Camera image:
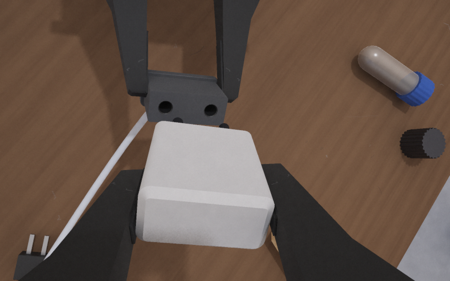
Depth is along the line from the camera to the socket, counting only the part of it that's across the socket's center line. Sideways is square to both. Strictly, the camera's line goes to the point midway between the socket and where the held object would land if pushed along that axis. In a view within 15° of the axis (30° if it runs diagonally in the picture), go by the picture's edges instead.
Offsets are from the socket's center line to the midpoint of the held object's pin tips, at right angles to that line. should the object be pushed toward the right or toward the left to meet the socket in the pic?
toward the left
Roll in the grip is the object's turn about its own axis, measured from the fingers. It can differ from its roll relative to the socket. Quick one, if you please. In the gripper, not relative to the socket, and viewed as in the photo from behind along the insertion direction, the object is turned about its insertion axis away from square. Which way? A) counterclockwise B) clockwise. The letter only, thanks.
B
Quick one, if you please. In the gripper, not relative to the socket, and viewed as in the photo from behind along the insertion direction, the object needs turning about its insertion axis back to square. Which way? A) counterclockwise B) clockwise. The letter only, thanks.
A
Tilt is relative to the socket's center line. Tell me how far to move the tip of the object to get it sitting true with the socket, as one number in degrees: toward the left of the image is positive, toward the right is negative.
10°
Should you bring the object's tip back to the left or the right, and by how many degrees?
The left, 10°
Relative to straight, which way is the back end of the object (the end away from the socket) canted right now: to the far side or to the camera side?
Camera side
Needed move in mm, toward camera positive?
6.5 mm
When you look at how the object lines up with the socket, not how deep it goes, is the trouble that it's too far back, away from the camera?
Yes
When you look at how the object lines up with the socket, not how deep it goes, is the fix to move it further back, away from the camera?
No
